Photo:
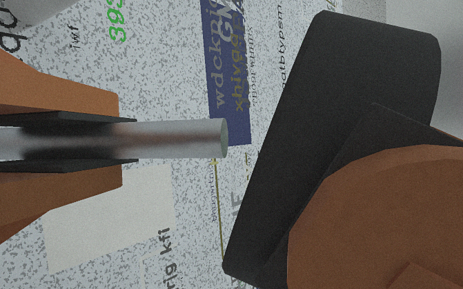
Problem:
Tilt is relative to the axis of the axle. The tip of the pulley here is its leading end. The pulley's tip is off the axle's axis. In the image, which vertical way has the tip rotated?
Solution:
Up
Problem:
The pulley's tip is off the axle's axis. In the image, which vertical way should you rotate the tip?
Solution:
Down
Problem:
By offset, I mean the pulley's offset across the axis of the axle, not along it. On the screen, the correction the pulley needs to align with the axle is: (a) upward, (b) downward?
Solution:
(a) upward
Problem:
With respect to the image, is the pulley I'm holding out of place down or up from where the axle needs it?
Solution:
down
